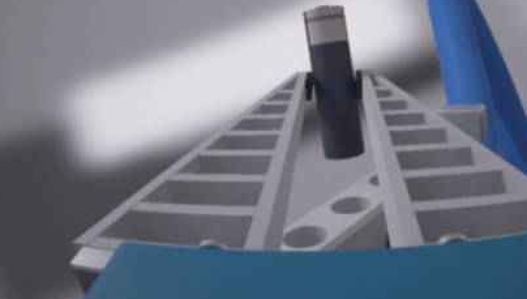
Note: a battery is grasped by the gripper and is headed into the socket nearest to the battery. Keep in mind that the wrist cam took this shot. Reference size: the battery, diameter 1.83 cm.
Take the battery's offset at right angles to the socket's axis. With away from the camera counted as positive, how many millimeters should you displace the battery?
10 mm

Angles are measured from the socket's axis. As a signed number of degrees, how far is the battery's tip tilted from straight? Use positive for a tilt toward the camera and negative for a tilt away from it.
+5°

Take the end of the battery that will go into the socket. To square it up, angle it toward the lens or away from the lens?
Away from the lens
